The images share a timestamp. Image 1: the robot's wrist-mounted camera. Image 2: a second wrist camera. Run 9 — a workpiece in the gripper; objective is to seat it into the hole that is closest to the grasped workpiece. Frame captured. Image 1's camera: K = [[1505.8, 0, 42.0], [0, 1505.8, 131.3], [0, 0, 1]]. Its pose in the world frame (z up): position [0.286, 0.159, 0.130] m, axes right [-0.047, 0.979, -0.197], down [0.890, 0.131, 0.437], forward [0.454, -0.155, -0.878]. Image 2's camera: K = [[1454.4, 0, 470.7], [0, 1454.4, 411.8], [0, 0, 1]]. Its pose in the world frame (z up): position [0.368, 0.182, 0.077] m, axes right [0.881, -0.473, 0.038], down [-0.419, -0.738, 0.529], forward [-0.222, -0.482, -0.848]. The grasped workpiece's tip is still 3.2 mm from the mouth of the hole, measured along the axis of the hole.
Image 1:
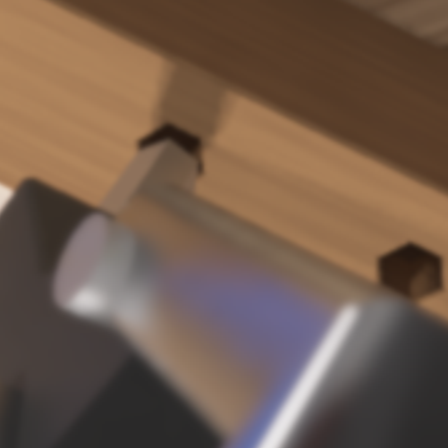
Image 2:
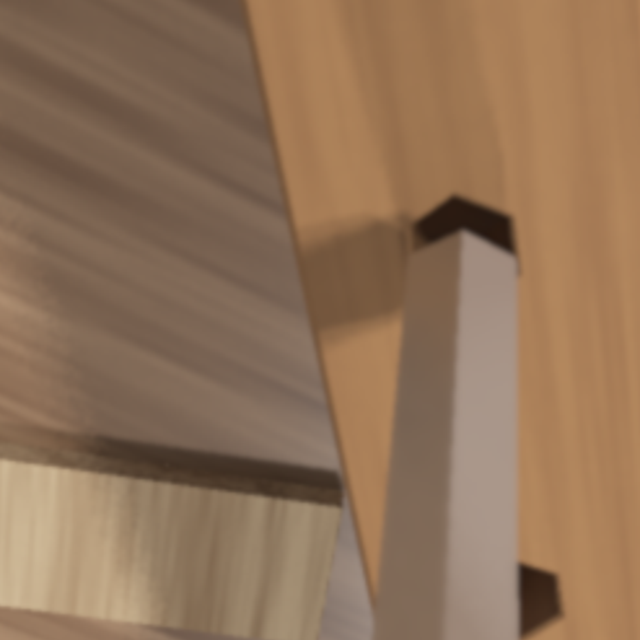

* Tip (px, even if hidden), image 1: [166, 171]
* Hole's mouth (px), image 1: [170, 156]
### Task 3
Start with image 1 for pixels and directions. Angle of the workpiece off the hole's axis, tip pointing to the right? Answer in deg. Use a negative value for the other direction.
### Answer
7
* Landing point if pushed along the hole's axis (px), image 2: [460, 252]
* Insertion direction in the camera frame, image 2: [-0.04, -0.53, 0.85]
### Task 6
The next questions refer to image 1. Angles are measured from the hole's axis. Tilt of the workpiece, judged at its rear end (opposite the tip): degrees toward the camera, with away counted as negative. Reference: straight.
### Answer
6°
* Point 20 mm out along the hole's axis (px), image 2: [474, 445]
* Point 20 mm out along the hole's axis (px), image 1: [141, 263]
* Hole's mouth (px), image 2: [460, 252]
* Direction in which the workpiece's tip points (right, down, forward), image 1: [0.29, -0.31, 0.91]
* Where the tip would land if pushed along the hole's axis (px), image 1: [171, 156]
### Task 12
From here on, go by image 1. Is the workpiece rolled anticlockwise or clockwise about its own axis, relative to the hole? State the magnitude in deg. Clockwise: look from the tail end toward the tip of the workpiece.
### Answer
Clockwise, 8 deg
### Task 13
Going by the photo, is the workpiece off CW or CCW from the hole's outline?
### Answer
It's off 8° CW.
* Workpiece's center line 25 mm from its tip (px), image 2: [446, 623]
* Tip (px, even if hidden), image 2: [462, 277]
